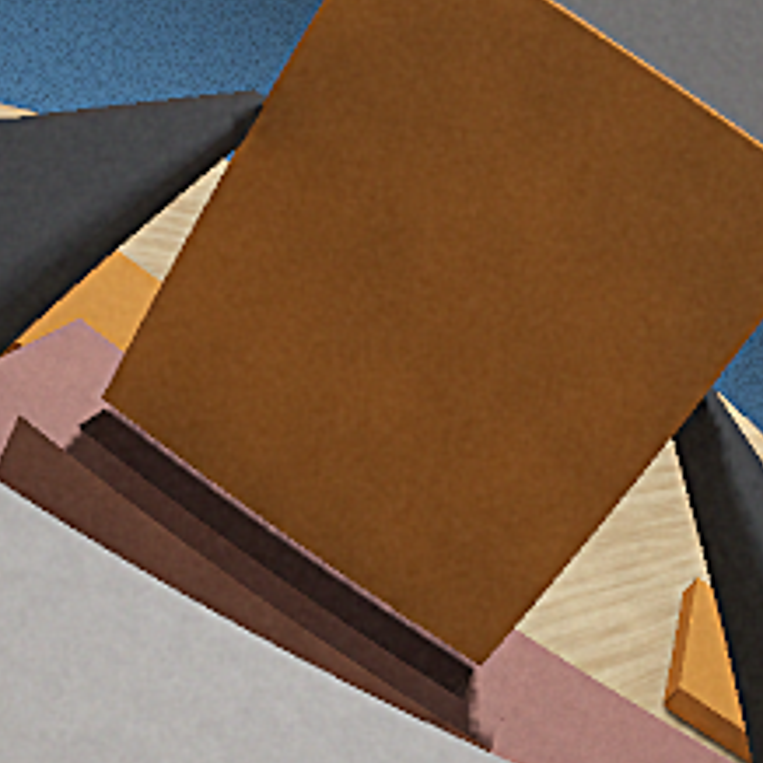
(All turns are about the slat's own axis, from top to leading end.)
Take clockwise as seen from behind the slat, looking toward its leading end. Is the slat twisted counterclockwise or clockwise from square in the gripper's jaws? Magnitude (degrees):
10 degrees clockwise
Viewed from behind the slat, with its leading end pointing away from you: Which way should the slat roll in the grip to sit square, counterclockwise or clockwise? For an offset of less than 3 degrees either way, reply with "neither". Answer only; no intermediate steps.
counterclockwise
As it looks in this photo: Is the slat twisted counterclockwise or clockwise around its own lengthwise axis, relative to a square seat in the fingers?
clockwise
